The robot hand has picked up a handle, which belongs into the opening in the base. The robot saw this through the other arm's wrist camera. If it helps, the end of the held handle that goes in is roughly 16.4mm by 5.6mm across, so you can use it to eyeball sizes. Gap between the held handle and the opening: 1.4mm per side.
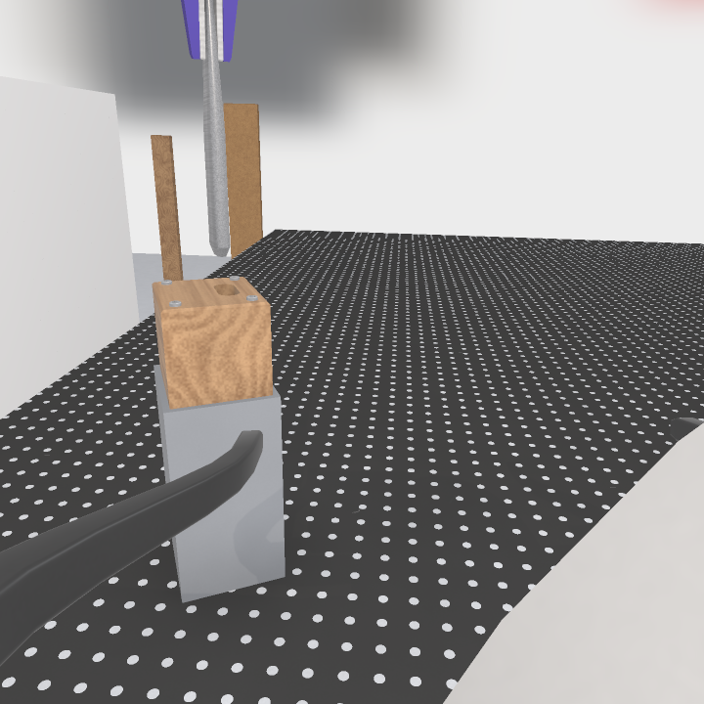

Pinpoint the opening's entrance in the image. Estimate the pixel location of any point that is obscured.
[226, 289]
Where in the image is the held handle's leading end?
[220, 255]
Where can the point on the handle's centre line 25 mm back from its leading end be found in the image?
[217, 191]
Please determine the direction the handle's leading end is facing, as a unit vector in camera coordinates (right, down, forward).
[-0.02, 0.95, 0.30]
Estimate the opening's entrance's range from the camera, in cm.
24.0 cm
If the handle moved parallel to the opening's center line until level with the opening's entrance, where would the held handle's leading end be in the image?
[221, 283]
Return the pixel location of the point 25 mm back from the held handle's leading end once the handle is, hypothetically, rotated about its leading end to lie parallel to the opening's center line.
[216, 191]
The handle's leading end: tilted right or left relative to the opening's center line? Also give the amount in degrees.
0 degrees
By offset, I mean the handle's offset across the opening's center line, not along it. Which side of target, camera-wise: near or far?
Far.
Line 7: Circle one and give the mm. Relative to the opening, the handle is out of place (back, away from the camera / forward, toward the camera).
Back, away from the camera, 10 mm
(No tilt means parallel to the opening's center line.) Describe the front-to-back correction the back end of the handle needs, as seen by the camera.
Leaning toward the camera
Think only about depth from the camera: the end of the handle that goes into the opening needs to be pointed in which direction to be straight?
Away from the camera
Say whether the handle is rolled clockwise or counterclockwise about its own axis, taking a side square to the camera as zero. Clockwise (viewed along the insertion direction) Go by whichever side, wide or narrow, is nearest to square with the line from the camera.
Counterclockwise
